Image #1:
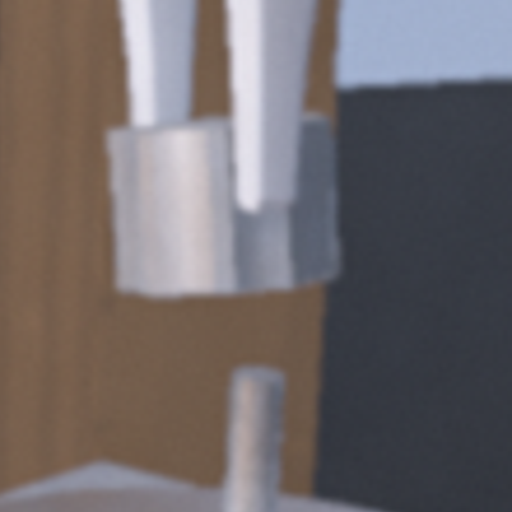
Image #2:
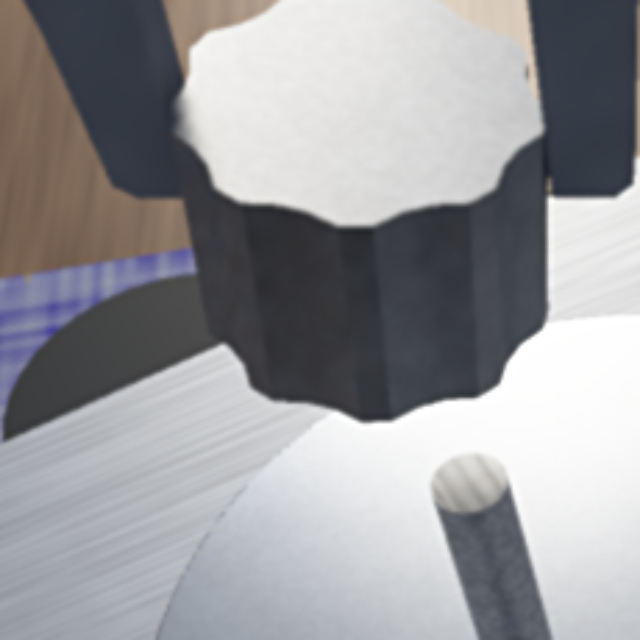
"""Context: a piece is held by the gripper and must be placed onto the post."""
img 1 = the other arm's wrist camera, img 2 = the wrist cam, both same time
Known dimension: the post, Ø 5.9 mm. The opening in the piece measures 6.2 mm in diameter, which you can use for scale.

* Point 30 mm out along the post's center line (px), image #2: (374, 165)
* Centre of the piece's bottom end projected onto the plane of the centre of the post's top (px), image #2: (416, 420)
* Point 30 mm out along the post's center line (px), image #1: (272, 111)
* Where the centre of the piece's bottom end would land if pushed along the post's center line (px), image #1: (222, 388)
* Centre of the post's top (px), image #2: (469, 482)
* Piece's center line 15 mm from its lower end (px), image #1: (220, 144)
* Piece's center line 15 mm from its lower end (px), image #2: (362, 130)
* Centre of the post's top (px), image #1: (258, 374)
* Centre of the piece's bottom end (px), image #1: (227, 282)
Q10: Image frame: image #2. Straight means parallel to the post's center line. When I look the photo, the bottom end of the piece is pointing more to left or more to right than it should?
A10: left
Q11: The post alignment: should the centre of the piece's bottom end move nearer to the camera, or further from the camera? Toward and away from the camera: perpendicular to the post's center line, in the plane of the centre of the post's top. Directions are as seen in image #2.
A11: Nearer
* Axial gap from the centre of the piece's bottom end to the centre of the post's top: 12.2 mm
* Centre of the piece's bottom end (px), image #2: (379, 304)
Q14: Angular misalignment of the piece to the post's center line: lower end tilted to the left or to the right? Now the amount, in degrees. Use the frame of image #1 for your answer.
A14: Right, 6 degrees
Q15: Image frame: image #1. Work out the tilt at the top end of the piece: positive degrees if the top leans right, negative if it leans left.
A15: -6°
